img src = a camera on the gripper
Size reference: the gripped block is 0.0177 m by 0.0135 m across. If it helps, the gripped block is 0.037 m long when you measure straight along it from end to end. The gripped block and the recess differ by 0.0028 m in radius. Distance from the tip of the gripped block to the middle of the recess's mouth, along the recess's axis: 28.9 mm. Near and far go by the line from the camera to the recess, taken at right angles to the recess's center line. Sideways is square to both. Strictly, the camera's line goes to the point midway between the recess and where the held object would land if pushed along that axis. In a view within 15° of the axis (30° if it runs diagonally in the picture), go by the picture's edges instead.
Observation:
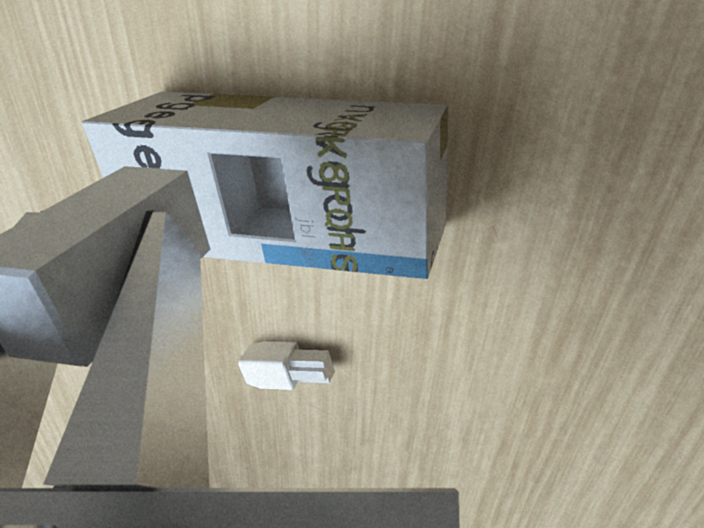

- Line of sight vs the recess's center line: 38°
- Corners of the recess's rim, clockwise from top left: [209, 154], [280, 158], [294, 240], [230, 234]
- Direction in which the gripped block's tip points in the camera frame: [0.17, -0.55, 0.82]
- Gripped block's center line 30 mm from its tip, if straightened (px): [52, 291]
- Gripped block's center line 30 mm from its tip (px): [54, 293]
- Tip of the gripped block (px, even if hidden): [171, 207]
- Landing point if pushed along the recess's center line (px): [241, 158]
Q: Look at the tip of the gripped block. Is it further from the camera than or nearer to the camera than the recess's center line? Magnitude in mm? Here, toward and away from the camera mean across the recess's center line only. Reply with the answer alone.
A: Nearer, 5.6 mm
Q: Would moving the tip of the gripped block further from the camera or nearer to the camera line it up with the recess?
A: Further
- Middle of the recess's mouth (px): [253, 198]
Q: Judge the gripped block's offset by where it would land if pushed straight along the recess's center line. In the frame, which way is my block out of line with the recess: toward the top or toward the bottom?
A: top
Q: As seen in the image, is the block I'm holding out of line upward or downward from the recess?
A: upward
